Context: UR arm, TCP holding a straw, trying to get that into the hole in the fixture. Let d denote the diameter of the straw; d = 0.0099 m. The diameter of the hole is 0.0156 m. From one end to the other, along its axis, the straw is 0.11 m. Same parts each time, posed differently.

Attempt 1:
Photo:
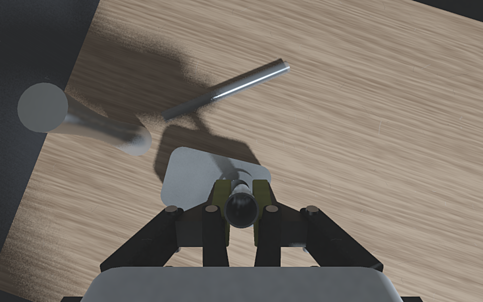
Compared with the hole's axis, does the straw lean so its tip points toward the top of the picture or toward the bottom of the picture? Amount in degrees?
0°

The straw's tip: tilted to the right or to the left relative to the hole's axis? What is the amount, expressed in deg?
0°

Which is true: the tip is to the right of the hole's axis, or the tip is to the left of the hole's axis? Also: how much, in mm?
right, 2.6 mm

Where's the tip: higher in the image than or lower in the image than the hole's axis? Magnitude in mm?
lower, 0.1 mm

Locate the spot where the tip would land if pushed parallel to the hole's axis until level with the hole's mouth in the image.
[241, 190]

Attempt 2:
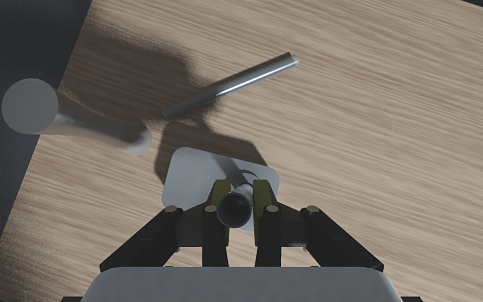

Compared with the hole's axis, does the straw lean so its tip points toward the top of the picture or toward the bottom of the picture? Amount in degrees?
down, 1°

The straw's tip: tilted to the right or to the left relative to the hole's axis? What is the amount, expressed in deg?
right, 2°

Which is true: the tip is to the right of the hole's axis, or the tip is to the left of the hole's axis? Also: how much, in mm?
right, 0.8 mm

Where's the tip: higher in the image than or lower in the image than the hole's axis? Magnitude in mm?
higher, 1.4 mm

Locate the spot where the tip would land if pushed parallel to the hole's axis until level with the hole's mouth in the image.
[245, 191]

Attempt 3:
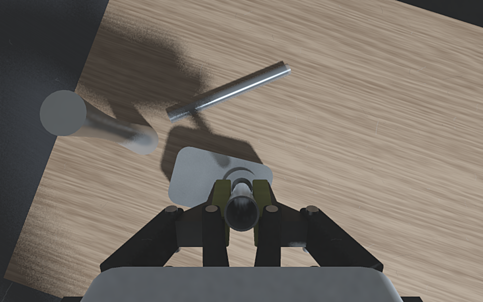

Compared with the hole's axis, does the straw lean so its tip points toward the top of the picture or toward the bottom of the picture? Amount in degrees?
0°

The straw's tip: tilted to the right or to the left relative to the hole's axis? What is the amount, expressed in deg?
0°

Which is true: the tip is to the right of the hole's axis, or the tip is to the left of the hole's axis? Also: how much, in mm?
0.0 mm

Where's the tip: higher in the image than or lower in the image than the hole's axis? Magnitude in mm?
0.0 mm

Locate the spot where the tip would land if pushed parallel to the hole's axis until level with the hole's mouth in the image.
[241, 188]

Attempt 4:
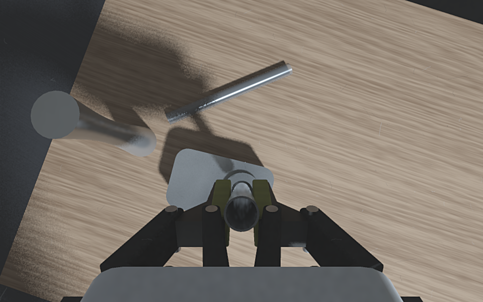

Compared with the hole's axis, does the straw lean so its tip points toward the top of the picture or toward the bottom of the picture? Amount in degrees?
0°

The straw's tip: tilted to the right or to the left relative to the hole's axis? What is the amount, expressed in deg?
0°

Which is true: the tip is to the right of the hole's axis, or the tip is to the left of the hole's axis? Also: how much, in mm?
0.0 mm

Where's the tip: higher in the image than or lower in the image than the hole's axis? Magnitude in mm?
higher, 2.0 mm

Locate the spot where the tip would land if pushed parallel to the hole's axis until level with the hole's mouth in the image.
[241, 188]

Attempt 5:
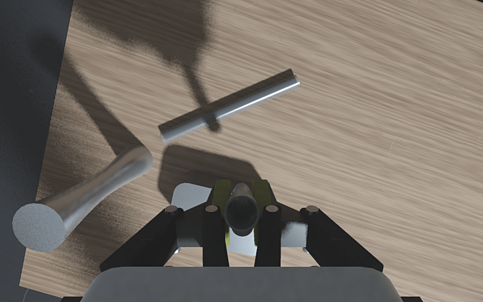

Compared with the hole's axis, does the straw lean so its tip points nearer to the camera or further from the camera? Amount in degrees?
further, 17°

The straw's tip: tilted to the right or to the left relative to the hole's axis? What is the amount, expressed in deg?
0°

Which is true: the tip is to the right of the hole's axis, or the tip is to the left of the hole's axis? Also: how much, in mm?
left, 1.0 mm

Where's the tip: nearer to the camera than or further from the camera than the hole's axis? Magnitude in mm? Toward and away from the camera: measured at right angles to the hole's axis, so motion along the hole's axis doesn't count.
nearer, 31.4 mm

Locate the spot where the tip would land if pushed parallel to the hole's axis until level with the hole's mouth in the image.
[241, 184]

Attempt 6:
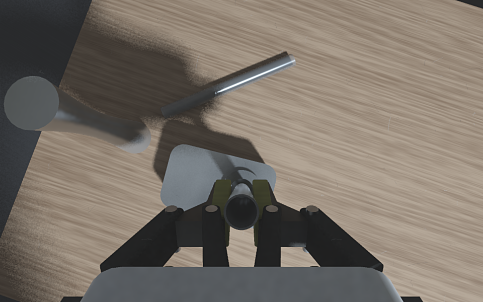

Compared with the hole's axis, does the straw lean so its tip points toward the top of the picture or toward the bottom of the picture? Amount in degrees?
0°

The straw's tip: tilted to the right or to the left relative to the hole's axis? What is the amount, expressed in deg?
0°

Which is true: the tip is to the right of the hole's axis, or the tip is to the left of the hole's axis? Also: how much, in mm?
0.0 mm

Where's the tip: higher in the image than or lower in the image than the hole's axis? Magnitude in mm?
lower, 0.1 mm

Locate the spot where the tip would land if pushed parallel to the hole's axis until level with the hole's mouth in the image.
[241, 190]

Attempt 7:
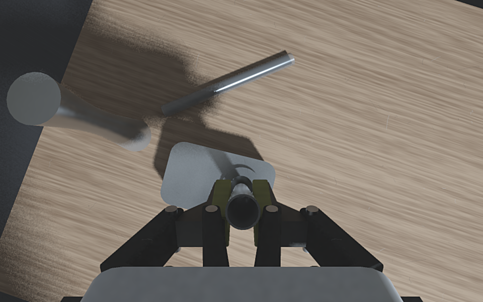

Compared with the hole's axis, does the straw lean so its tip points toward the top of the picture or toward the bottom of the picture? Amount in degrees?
0°

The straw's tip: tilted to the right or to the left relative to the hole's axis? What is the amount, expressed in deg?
0°

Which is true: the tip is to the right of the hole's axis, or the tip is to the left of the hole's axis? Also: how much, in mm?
left, 0.1 mm

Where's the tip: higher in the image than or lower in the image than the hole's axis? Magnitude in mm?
lower, 2.0 mm

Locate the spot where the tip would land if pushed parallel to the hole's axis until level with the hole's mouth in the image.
[241, 190]

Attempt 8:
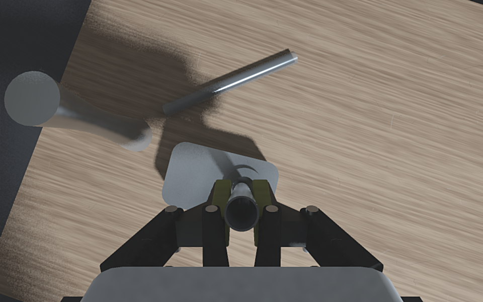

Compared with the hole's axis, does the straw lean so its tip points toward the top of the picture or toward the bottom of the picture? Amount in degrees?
0°

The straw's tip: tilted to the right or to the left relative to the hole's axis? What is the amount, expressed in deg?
0°

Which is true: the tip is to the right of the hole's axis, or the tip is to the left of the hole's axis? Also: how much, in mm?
left, 1.5 mm

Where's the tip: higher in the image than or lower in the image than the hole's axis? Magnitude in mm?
lower, 1.1 mm

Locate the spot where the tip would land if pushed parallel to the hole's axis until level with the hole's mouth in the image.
[241, 190]
